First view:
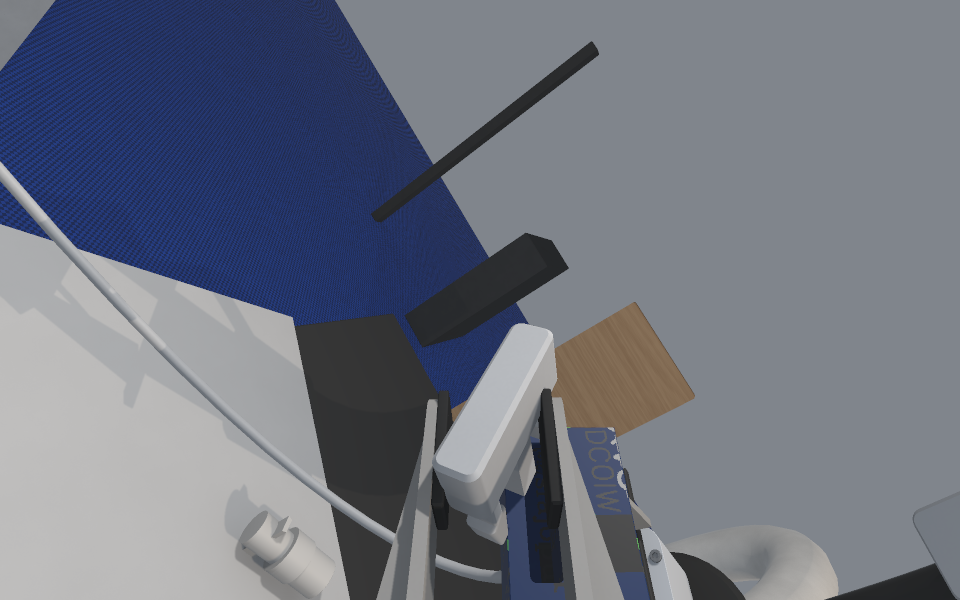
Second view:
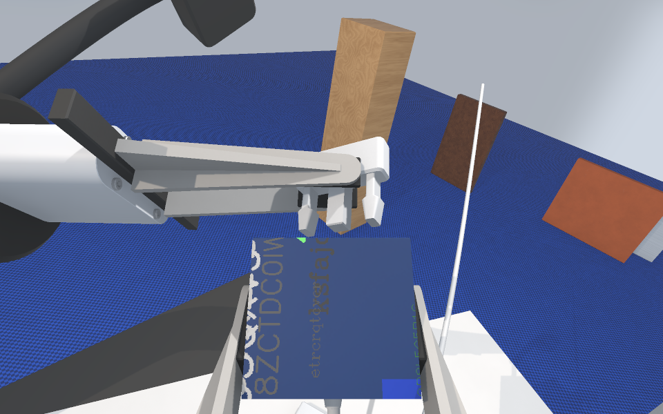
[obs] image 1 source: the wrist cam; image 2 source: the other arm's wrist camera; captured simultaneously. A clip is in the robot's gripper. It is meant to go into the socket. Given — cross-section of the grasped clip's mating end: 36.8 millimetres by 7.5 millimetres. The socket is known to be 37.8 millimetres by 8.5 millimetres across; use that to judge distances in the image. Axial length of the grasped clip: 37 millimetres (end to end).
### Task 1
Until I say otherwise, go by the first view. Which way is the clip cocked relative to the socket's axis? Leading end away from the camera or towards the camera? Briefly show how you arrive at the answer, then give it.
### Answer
Leading end at [517, 479]
30 mm back along its center line: [501, 410]
If it were straight, that would be at [524, 417]
The difference has a component of 3.3 px away from the camera
At about 4.02 px/mm, that's 3.3 / 4.02 = 0.8 mm
Its rear end leans asin(0.8 / 30) = 2° that way, so its leading end points towards the camera
Answer: towards
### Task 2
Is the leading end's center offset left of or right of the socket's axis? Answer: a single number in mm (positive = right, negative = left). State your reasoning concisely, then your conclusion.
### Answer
Leading end at [517, 479], socket at [540, 506]
Gap along the axis ≈ 11.8 mm
Pushed straight in, it lands at [514, 498]
Its miss has a component of 27.1 px left
Scale that way ≈ 3.75 px/mm
Offset = 27.1 / 3.75 = 7.2 mm
Answer: -7.2
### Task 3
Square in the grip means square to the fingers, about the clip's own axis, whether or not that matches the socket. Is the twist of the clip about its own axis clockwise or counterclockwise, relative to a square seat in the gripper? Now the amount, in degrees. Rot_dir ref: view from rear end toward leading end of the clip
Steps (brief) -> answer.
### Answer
Across its leading end, its midline runs from [503, 474] to [530, 484]
Square in the fingers, that would run from [502, 480] to [531, 478]
So it's rolled about 27° clockwise
Answer: clockwise, 27 degrees
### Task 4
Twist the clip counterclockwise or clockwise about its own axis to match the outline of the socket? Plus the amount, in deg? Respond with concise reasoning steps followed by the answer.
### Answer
Across its leading end, its midline runs from [503, 474] to [530, 484]
Matched to the socket, that would run from [502, 480] to [531, 478]
So it's rolled about 28° clockwise
Answer: counterclockwise, 28 degrees
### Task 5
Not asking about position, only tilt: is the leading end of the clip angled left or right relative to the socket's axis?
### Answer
right
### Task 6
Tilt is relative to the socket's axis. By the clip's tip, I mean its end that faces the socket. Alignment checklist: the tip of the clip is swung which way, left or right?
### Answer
right
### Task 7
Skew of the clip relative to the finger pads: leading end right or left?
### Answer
right
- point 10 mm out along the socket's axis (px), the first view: [544, 490]
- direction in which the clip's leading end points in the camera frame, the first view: [0.16, 0.72, 0.67]
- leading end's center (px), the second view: [338, 228]
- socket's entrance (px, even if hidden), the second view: [332, 253]
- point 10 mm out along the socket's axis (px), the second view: [332, 227]
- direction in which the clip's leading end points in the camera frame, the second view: [-0.06, 0.88, -0.47]
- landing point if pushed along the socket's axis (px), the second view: [338, 257]
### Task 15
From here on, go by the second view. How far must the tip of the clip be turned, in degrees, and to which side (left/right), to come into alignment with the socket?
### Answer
4 degrees, right
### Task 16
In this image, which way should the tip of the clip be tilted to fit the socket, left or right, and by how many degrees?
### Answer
Right, 4 degrees
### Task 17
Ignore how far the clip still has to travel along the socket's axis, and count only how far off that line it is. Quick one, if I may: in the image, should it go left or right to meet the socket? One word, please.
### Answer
left
